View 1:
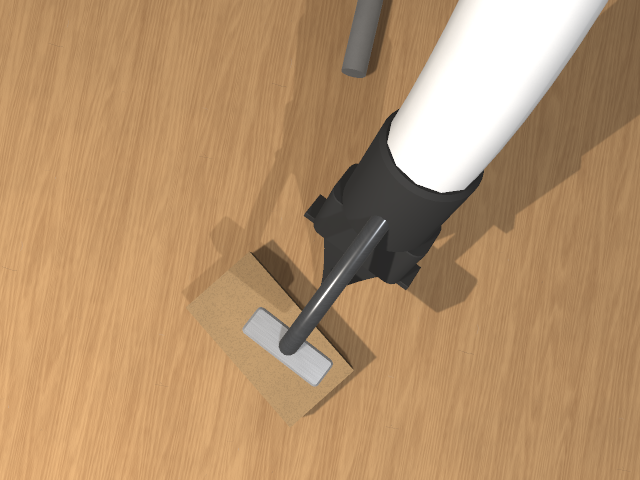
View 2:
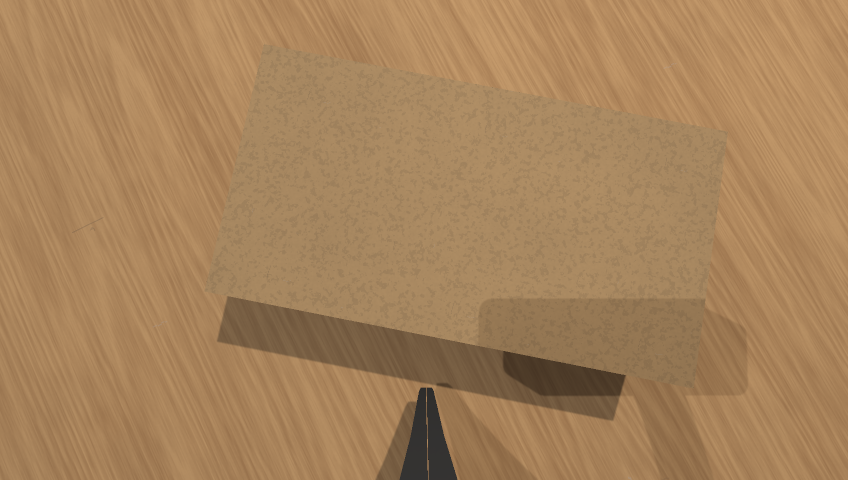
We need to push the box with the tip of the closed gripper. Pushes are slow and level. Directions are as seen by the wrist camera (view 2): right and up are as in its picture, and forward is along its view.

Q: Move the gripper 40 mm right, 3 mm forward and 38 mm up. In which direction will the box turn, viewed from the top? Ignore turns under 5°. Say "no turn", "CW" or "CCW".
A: CCW

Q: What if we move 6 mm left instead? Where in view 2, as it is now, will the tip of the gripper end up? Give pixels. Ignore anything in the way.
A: (406, 391)
